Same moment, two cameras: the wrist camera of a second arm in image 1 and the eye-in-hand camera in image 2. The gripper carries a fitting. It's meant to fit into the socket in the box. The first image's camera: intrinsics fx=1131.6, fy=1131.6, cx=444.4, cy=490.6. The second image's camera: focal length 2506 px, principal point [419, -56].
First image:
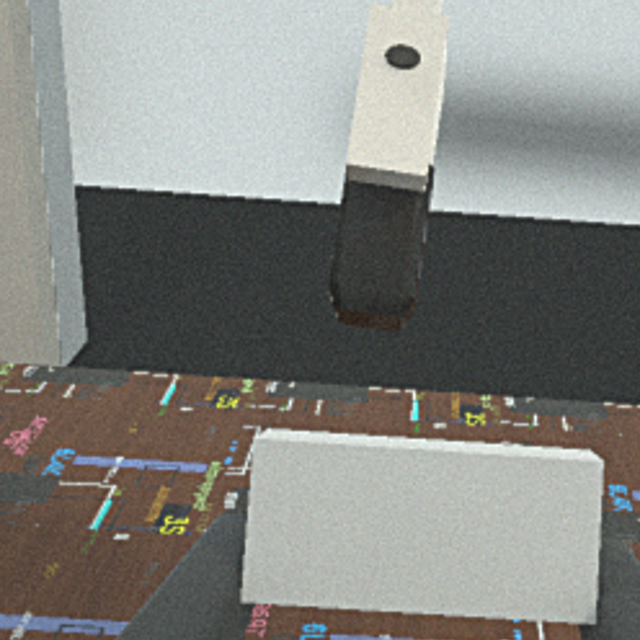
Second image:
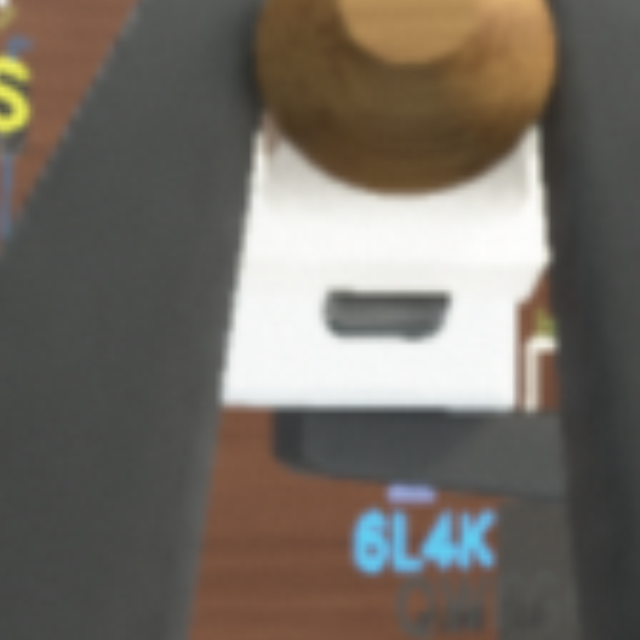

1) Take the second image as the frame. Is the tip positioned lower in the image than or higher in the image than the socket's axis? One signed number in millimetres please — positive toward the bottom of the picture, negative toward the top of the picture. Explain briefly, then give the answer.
Tip at [386, 264], socket at [385, 276]
Gap along the axis ≈ 12.8 mm
Pushed straight in, it lands at [385, 274]
Its miss has a component of 1.8 px toward the top of the picture
Scale that way ≈ 13.94 px/mm
Offset = 1.8 / 13.94 = 0.1 mm
Answer: -0.1
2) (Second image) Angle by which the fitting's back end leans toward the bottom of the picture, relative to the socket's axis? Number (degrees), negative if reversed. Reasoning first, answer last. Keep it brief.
Tip at [386, 264]
50 mm back along its center line: [399, 118]
If it were straight, that would be at [393, 200]
The difference has a component of 82.8 px toward the top of the picture
At about 20.88 px/mm, that's 82.8 / 20.88 = 4.0 mm
Its back end leans asin(4.0 / 50) = 5° that way, so its tip points toward the bottom of the picture
Answer: -5
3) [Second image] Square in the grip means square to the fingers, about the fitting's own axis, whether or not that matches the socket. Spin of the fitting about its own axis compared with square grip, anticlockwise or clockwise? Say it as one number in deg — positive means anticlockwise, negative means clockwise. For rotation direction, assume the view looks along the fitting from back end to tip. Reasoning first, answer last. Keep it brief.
Across its tip, its midline runs from [337, 263] to [435, 265]
Square in the fingers, that would run from [337, 261] to [435, 266]
So it's rolled about 2° anticlockwise
Answer: 2
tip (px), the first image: [368, 320]
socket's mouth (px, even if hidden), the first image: [358, 446]
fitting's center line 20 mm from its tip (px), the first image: [397, 130]
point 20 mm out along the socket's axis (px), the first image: [372, 251]
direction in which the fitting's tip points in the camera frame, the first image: [-0.14, 0.99, -0.09]
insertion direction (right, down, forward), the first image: [-0.06, 0.99, -0.09]
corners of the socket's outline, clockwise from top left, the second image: [323, 211], [449, 214], [448, 342], [320, 340]
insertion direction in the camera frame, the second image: [-0.02, 0.19, 0.98]
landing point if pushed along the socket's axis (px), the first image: [360, 446]
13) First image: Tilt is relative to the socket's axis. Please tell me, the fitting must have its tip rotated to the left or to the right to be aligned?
To the right.
